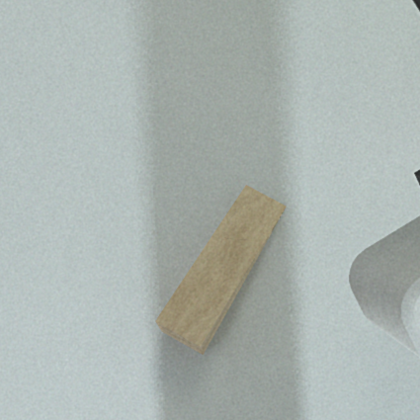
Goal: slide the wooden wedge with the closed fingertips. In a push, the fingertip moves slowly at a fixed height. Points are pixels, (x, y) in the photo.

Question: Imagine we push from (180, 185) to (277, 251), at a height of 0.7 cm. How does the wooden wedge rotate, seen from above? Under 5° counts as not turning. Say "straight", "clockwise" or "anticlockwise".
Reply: clockwise
